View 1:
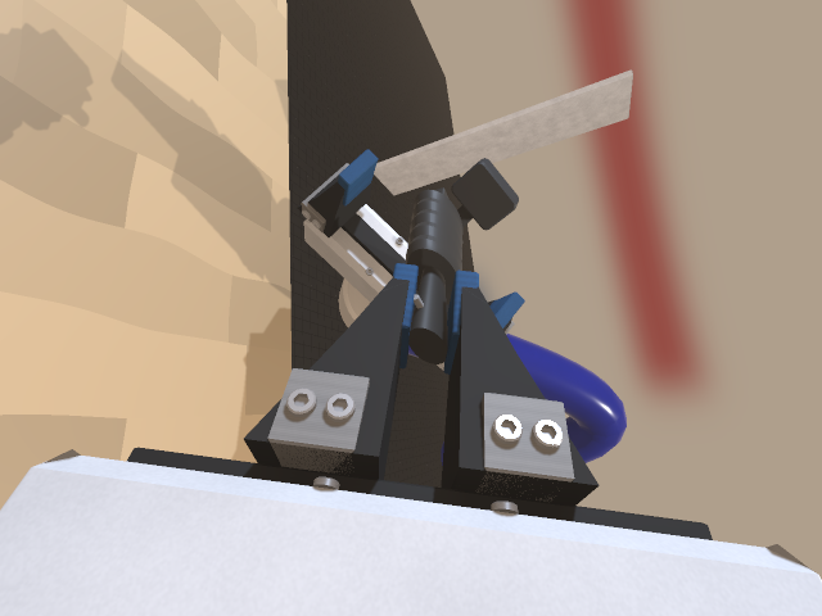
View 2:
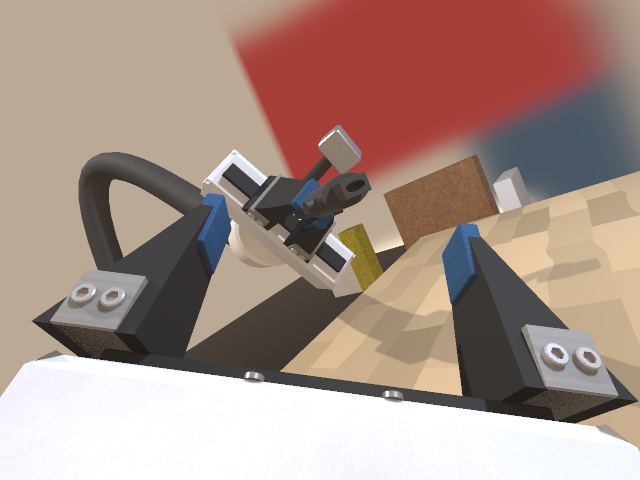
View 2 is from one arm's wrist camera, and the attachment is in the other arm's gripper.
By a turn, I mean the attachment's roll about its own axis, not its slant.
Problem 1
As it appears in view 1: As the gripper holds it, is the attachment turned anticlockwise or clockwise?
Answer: anticlockwise

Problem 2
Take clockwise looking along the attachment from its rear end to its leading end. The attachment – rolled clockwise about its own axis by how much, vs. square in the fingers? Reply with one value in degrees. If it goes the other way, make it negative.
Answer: -27
